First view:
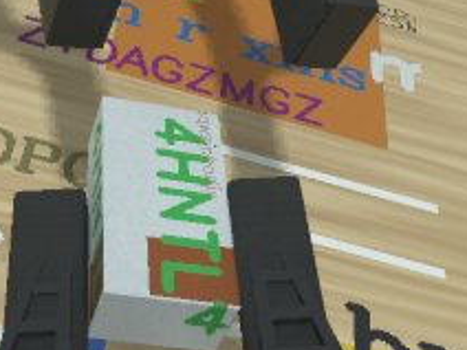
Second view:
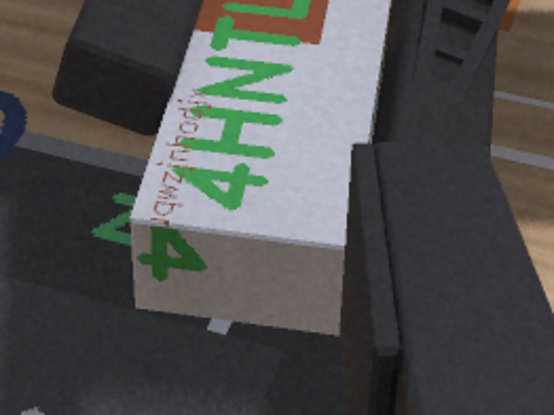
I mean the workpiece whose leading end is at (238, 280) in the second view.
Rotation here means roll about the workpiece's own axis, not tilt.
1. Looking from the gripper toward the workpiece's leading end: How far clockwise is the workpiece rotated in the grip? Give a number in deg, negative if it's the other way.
+17
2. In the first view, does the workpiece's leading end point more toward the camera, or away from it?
Away
